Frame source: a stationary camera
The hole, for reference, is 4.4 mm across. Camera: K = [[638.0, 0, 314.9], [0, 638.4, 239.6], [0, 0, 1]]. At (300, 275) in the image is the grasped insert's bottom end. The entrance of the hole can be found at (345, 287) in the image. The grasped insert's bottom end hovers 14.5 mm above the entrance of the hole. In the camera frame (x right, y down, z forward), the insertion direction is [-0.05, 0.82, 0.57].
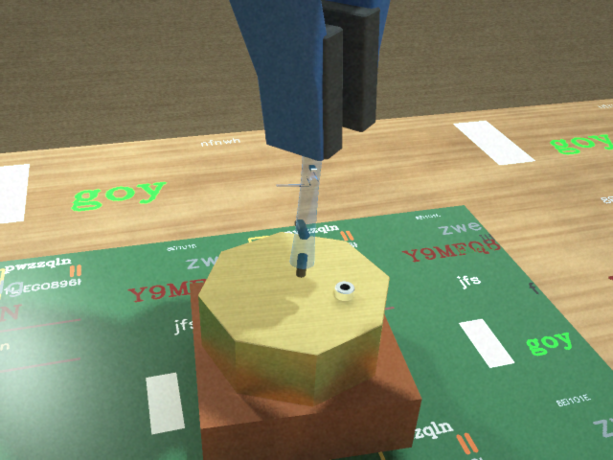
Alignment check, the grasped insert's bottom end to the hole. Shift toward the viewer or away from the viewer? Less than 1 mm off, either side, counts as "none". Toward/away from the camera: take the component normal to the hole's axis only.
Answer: Away
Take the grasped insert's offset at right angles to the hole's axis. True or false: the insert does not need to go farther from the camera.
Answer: False
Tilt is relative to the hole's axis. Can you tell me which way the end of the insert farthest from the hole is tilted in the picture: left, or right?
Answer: Right
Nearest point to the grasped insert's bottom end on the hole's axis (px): (347, 258)
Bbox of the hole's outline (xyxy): [339, 283, 350, 290]
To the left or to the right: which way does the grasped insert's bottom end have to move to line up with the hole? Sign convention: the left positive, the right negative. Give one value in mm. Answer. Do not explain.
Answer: -17.8
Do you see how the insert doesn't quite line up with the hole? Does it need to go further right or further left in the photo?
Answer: It needs to go further right.
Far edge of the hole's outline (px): (345, 283)
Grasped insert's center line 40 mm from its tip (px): (310, 180)
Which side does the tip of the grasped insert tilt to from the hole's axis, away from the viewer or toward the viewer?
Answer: Toward
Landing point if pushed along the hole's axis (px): (299, 303)
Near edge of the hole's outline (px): (344, 290)
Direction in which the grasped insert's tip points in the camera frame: [-0.09, 0.86, 0.50]
